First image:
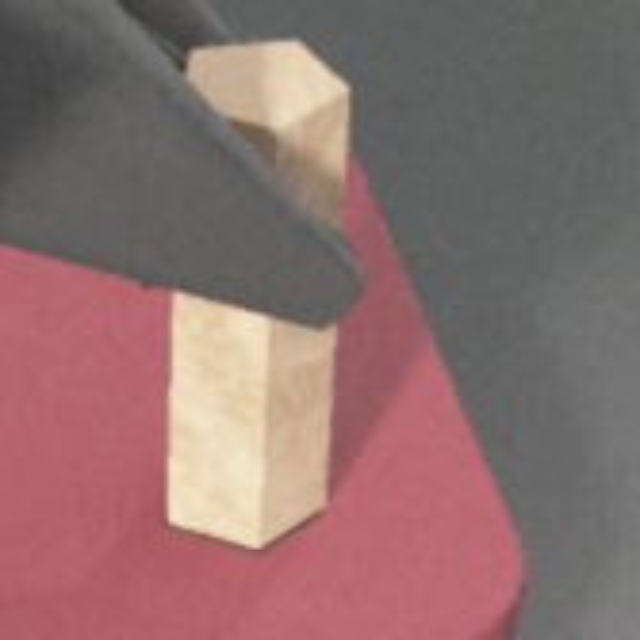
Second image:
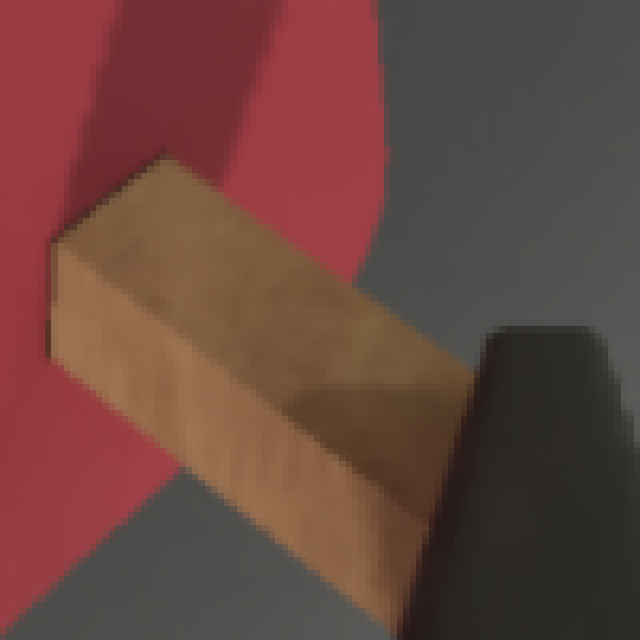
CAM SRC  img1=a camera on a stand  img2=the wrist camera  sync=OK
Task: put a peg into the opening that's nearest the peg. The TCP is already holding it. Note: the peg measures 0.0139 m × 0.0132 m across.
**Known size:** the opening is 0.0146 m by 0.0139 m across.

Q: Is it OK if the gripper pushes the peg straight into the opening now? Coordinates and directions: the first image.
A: Yes. It's lined up and straight, so slide it straight in.
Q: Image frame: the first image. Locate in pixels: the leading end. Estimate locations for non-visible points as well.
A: (241,498)
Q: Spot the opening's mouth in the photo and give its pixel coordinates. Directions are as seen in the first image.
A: (241,501)
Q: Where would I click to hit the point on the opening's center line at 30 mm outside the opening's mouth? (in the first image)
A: (257,209)
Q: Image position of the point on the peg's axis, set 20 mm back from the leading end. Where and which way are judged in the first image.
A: (249,307)
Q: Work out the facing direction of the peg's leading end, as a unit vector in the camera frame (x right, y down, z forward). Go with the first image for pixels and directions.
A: [0.00, 0.75, 0.66]
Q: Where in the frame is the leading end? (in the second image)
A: (128,263)
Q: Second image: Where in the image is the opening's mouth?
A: (126,262)
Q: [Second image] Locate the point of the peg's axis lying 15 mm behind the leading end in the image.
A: (302,393)
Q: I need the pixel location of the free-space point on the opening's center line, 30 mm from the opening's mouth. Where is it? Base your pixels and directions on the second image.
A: (503,538)
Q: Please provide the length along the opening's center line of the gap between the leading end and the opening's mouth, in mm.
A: 0
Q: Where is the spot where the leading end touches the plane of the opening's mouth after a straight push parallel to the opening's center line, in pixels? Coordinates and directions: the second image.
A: (126,261)
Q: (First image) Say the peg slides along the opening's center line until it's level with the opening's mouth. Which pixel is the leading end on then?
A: (241,501)
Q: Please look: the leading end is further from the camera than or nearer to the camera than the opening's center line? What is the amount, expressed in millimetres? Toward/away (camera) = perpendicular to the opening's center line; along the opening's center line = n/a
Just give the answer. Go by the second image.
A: 0 mm
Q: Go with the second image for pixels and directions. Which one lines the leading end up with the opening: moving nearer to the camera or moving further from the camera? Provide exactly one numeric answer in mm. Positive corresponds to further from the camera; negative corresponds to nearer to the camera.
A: 0
